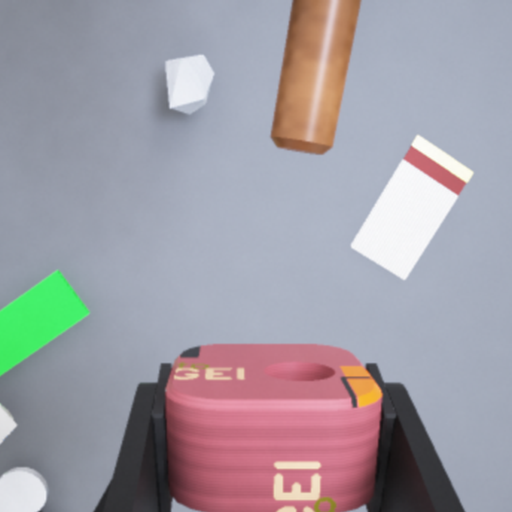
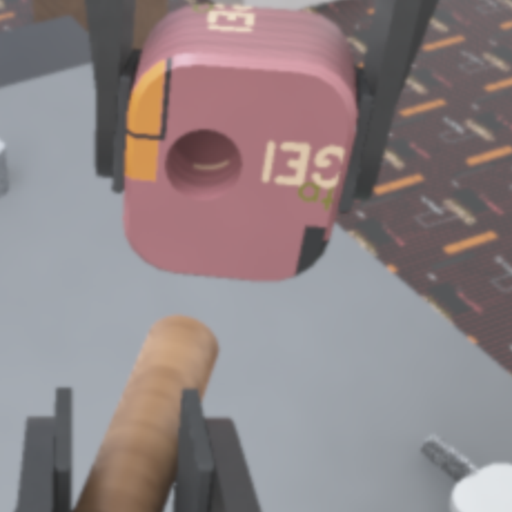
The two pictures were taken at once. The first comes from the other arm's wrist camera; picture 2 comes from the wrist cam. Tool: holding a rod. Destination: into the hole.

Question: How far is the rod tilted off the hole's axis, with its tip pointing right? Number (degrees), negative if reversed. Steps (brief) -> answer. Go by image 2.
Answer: Tip at [184, 339]
20 mm back along its center line: [142, 450]
If it were straight, that would be at [170, 456]
The difference has a component of 28.4 px left
At about 9.16 px/mm, that's 28.4 / 9.16 = 3.1 mm
Its back end leans asin(3.1 / 20) = 9° that way, so its tip points right
=> 9
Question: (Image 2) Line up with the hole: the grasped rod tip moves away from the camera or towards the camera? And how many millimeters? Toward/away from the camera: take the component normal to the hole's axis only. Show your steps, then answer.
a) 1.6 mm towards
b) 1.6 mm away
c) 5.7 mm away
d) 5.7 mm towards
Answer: Image 2: tip at [184, 339], hole at [203, 165]
Image 1: tip at [299, 151], hole at [299, 371]
Let g be the gap along the axis, d the offset away from image 2's camera, and s the offset to the right in image 2
s ≈ 0.5 mm
In image 2 it looks 20.2 mm out along the axis: 0.5 g + 0.87 d = 20.2
In image 1 it looks 30.8 mm out along the axis: 0.96 g + 0.26 d - 0.03 s = 30.8
Solving: g = 30.6 mm, d = 5.7 mm
=> d
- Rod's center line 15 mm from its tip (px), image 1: [321, 30]
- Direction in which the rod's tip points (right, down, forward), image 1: [-0.15, 0.92, 0.35]
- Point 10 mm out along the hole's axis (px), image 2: [198, 205]
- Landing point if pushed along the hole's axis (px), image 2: [202, 204]
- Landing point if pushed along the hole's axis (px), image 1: [292, 360]
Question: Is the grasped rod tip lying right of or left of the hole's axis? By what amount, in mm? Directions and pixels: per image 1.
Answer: Left, 1.1 mm
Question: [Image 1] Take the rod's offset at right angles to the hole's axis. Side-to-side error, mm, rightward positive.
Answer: -1.1 mm
